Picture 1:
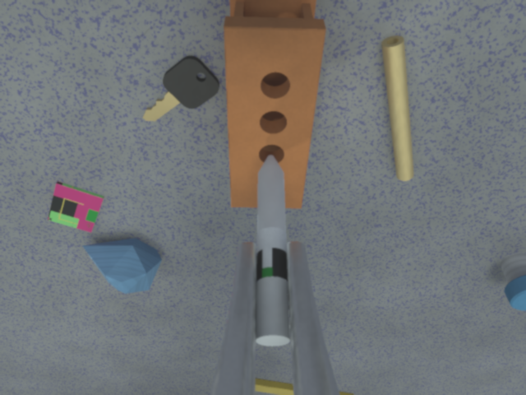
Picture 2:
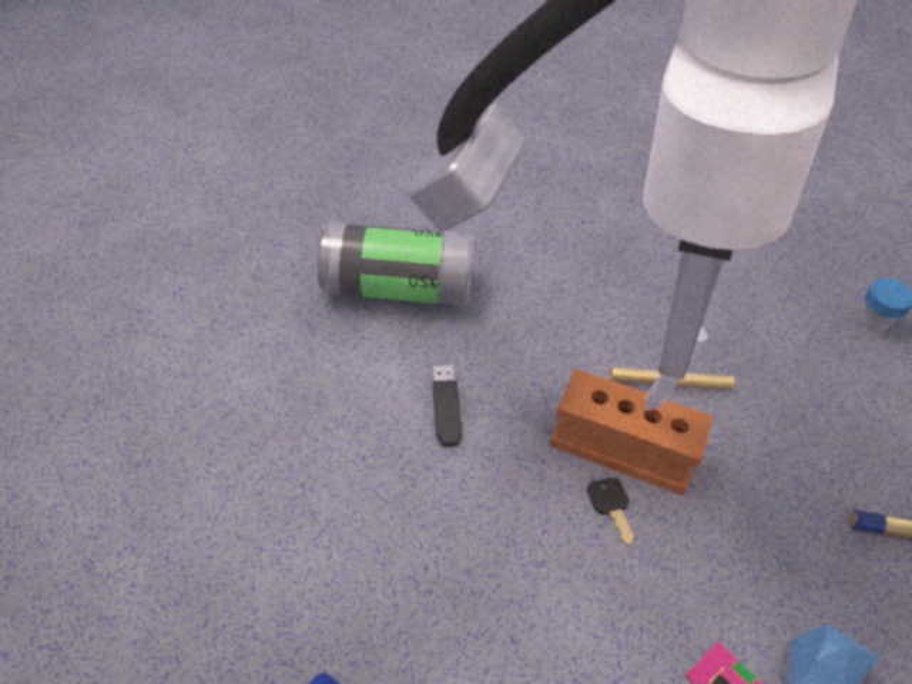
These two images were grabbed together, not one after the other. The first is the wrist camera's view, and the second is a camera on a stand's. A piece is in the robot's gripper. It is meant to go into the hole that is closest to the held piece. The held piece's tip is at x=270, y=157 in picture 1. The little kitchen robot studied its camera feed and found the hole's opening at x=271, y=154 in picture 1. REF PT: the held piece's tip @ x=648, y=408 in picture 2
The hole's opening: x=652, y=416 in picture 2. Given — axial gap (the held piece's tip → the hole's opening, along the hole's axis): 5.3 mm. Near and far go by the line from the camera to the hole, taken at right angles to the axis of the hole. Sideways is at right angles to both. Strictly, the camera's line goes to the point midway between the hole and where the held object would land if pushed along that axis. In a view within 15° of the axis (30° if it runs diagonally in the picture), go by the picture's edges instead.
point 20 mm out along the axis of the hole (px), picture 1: x=272, y=193
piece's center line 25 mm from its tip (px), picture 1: x=271, y=215
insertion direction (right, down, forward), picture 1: [0.00, -0.71, 0.70]
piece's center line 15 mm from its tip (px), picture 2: x=658, y=392
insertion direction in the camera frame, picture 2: [-0.03, 0.64, 0.77]
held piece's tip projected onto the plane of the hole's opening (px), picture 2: x=646, y=414
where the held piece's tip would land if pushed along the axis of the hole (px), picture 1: x=270, y=147
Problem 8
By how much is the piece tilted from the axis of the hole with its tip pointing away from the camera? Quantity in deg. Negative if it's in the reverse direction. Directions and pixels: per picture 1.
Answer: -8
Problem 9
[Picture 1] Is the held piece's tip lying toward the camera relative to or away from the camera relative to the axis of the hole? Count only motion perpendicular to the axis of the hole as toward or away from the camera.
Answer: toward
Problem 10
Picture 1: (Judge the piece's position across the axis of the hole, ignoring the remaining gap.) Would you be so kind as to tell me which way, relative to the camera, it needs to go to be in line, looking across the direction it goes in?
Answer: Away from the camera
